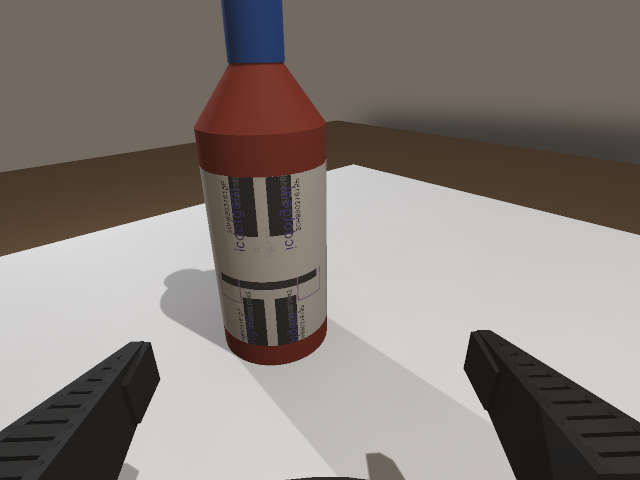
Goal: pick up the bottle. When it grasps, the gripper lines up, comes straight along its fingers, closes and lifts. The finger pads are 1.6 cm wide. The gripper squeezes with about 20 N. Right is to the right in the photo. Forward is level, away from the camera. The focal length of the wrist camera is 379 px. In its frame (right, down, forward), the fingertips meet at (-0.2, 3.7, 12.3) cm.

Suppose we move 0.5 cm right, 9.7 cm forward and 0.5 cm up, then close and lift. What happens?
A finger hits the bottle on the way in.

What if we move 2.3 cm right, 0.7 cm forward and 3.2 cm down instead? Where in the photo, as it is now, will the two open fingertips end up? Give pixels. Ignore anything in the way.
(240, 410) and (506, 400)

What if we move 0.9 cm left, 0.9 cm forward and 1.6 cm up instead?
(128, 304) and (436, 295)

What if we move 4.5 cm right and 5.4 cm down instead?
(301, 466) and (560, 455)

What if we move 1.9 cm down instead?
(167, 402) and (458, 391)

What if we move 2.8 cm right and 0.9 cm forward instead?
(247, 339) and (535, 330)

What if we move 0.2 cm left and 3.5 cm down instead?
(168, 433) and (444, 423)

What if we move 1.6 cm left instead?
(105, 360) and (416, 350)
